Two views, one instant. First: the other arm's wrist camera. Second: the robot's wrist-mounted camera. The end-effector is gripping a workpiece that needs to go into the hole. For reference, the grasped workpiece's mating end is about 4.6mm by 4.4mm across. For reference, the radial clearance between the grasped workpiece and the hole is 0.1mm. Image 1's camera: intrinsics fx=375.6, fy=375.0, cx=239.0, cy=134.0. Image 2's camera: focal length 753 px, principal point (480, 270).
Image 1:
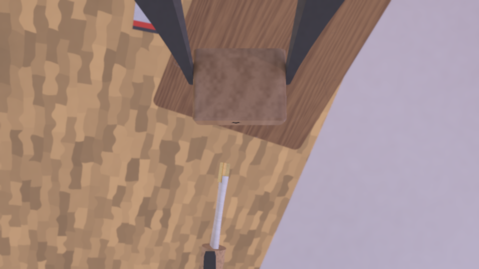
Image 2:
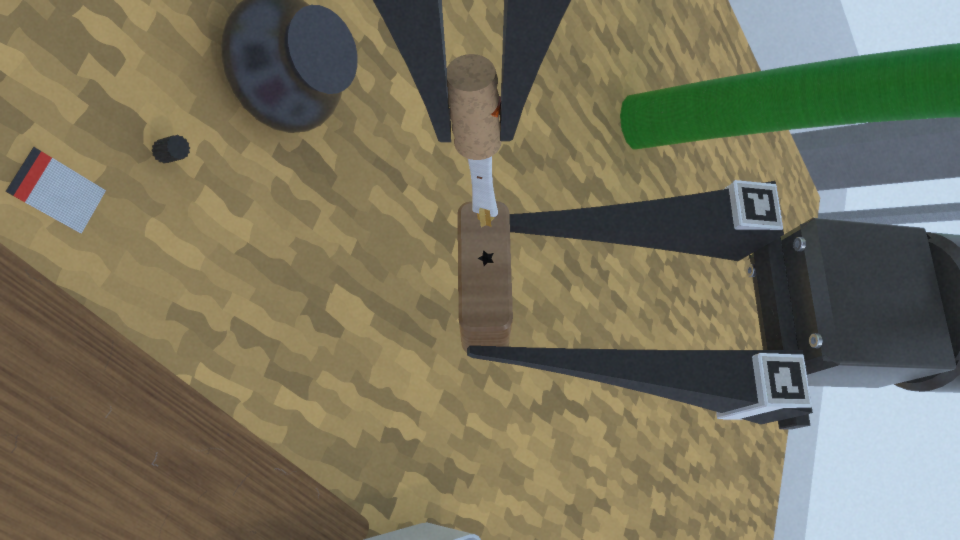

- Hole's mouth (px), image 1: (236, 122)
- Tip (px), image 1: (225, 162)
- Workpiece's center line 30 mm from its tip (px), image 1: (216, 232)
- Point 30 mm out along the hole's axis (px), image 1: (235, 191)
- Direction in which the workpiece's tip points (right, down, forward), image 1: [0.14, -0.99, 0.06]
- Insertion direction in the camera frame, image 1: [0.00, -0.99, 0.12]
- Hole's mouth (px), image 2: (486, 258)
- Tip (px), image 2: (486, 221)
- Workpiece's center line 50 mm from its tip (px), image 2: (473, 102)
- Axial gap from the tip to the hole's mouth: 18 mm
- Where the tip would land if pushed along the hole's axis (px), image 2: (485, 244)
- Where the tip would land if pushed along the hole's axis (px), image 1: (226, 122)
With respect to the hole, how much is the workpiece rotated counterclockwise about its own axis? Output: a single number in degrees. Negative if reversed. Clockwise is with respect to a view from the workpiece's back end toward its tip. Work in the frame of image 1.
-19
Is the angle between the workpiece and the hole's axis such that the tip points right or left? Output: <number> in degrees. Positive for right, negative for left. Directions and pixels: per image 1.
8
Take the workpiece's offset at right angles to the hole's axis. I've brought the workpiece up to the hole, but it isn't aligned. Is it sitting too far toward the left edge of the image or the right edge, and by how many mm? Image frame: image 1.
The left edge, 4 mm
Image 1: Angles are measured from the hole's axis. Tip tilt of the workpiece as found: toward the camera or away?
As found, the tip is tilted 3° toward the camera.
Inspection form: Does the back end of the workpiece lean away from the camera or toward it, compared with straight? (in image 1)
The back end leans 3° away from the camera.
